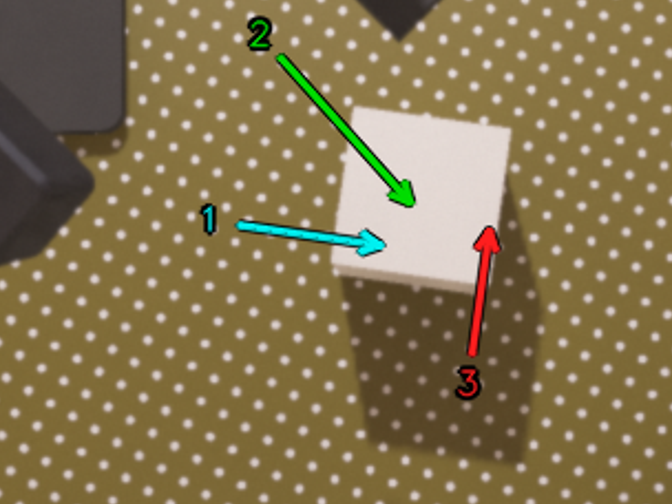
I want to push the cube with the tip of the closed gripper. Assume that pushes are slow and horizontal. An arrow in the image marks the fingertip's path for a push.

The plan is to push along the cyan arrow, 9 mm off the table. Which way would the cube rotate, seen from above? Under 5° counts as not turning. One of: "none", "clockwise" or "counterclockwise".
counterclockwise
